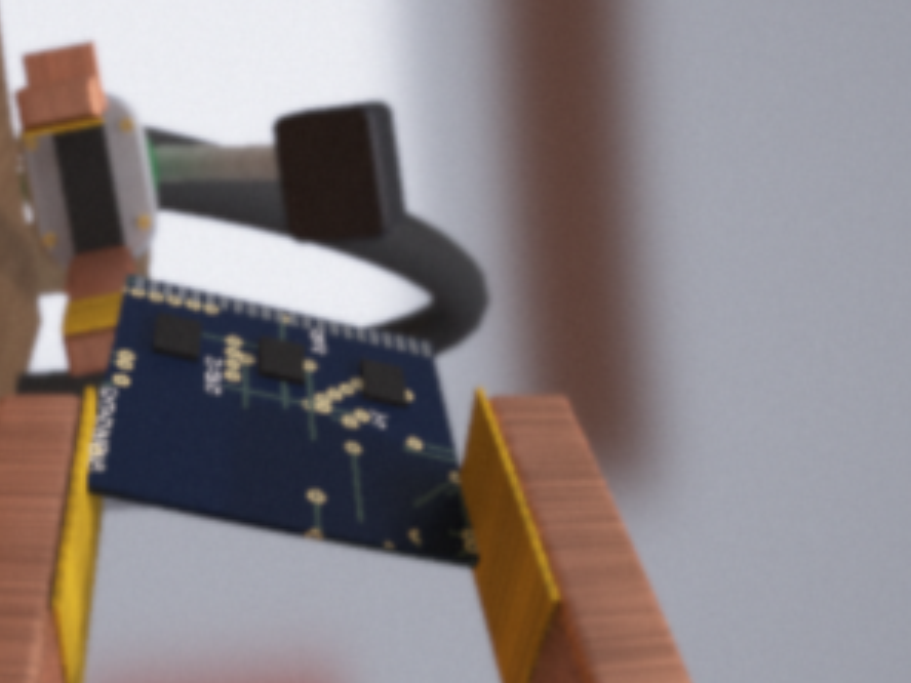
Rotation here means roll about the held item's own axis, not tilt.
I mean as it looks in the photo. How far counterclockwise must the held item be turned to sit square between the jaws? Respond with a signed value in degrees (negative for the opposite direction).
14
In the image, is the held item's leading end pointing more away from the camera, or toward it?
away
